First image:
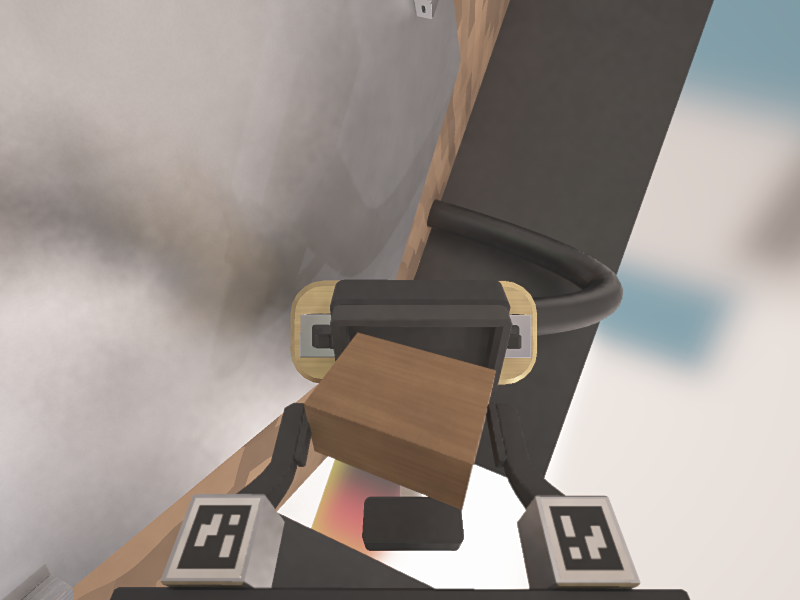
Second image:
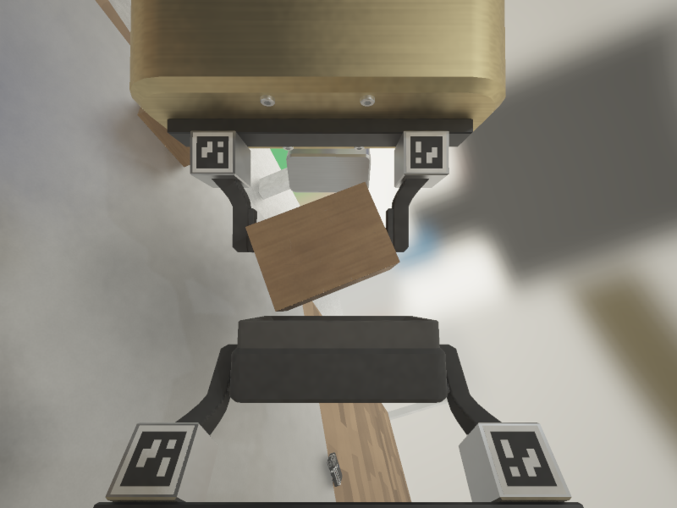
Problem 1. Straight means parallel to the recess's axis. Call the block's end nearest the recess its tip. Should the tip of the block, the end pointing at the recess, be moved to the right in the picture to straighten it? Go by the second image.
No
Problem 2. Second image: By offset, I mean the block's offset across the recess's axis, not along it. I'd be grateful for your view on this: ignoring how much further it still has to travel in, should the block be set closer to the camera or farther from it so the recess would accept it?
closer
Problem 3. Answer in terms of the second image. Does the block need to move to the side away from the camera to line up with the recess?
No
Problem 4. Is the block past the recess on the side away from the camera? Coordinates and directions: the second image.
Yes
